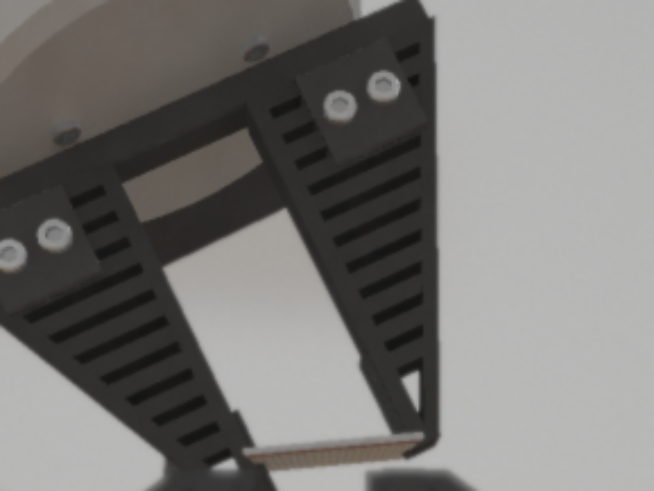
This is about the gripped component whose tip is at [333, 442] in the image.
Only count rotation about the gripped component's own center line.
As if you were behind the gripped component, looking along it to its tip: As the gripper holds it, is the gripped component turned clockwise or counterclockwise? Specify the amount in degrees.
counterclockwise, 20 degrees
